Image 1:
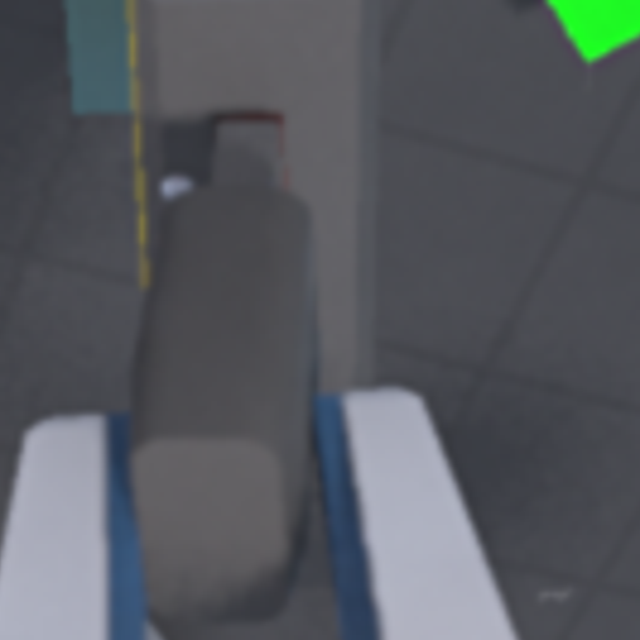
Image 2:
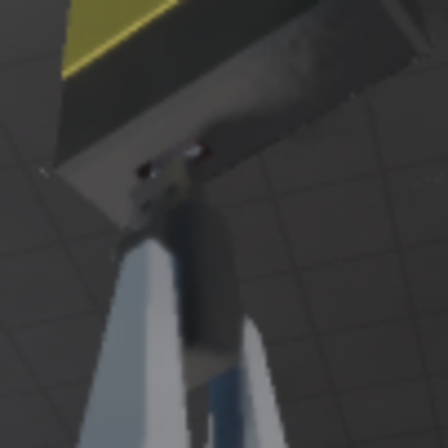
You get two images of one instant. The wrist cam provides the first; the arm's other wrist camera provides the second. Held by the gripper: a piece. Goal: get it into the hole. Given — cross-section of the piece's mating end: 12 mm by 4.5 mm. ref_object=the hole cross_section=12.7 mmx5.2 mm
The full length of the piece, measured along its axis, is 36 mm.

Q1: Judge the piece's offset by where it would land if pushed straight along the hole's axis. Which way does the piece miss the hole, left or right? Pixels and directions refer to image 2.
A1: left
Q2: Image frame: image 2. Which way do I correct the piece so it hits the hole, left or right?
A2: right
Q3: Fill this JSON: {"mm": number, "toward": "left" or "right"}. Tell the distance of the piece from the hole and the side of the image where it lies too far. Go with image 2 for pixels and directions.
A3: {"mm": 1.3, "toward": "left"}
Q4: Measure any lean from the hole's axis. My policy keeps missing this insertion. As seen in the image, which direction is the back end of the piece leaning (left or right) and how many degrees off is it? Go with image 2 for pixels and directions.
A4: Right, 5 degrees
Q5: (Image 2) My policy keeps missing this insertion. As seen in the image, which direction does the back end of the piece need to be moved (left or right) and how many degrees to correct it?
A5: Left, 5 degrees
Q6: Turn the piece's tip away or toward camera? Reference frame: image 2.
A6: away
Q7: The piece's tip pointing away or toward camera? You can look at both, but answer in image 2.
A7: toward
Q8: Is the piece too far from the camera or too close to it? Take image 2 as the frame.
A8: Too far from the camera, by 0.9 mm.
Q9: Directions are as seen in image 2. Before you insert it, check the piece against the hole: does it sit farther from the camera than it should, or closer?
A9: Farther
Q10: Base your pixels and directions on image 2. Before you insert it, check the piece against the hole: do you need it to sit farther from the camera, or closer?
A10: Closer
